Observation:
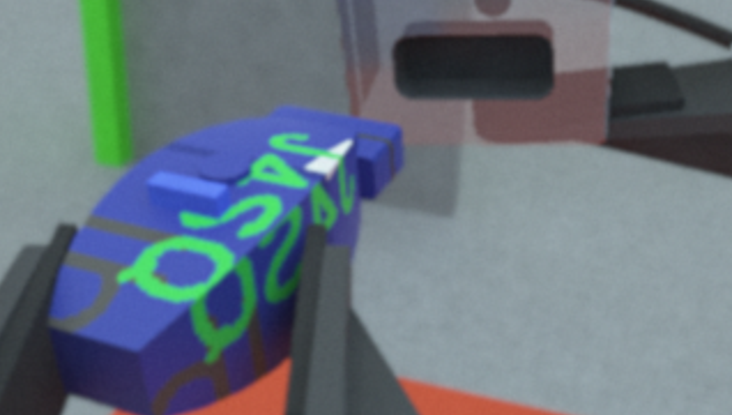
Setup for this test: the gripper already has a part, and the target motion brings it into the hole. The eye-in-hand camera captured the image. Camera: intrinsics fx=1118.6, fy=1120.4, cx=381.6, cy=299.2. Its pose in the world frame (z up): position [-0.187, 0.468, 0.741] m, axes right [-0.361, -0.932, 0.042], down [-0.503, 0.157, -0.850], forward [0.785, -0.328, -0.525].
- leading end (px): (342, 134)
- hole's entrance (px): (472, 68)
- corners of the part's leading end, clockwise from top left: (281, 104), (402, 125), (404, 165), (286, 142)
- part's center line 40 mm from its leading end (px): (159, 315)
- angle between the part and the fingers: 25°
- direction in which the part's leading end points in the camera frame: [0.44, -0.56, 0.71]
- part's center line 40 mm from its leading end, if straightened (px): (254, 327)
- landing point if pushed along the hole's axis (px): (363, 88)
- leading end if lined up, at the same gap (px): (459, 114)
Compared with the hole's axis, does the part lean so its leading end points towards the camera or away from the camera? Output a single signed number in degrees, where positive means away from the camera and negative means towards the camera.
-6
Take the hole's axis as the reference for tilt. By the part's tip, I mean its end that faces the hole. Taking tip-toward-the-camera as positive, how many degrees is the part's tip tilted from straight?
6 degrees
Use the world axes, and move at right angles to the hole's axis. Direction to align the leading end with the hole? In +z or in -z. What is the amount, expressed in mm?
+z, 4.6 mm
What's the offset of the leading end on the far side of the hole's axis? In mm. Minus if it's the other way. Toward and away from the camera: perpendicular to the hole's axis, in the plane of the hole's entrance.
8.6
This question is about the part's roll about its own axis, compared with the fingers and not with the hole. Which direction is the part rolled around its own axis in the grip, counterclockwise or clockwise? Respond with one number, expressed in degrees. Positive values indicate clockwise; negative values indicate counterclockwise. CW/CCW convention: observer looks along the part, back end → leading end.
-4
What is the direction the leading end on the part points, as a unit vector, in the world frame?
[0.68, -0.72, 0.12]
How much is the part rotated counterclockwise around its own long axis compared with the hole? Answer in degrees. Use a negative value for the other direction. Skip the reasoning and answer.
-2
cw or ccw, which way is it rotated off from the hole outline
cw
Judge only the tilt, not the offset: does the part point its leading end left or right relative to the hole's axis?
right
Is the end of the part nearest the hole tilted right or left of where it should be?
right
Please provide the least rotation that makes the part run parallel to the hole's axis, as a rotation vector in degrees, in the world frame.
[0, 2, 15]
